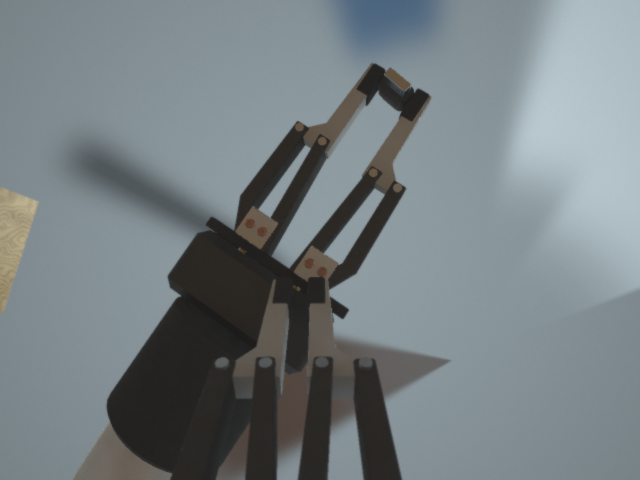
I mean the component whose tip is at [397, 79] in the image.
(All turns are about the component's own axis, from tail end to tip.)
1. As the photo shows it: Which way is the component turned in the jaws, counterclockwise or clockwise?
clockwise
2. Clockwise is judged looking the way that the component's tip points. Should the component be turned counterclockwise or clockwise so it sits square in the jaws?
clockwise
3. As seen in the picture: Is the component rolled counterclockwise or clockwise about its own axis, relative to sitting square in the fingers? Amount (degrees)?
clockwise, 10°
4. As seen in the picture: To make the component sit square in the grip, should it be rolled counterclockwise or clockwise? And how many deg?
counterclockwise, 10°
